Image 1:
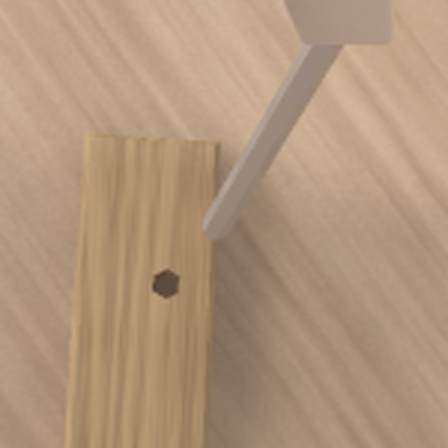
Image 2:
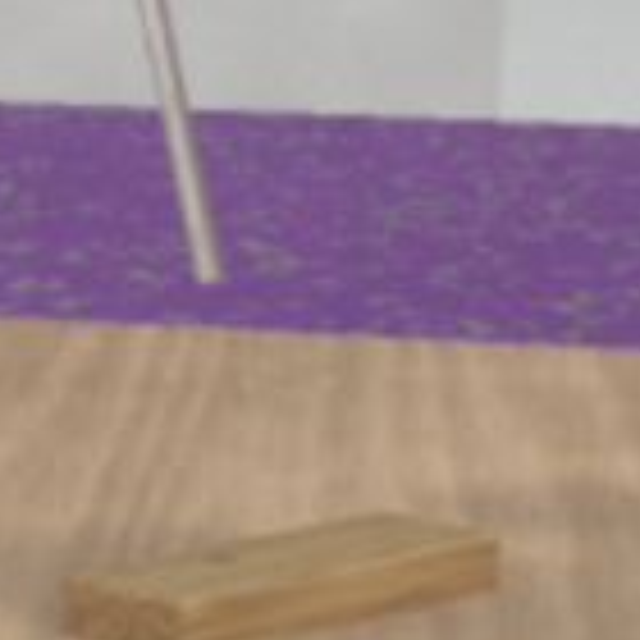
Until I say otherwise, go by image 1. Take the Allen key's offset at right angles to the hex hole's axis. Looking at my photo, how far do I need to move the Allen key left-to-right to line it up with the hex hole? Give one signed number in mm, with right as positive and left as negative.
-3.7 mm
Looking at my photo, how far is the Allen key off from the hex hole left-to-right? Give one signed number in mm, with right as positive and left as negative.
+3.7 mm
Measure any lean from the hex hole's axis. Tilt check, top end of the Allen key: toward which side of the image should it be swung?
Left
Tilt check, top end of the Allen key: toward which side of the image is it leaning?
Right
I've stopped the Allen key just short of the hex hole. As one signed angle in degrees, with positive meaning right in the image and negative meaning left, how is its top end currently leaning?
8.5°
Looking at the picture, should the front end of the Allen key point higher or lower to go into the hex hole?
higher
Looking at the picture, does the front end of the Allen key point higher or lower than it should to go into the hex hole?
lower
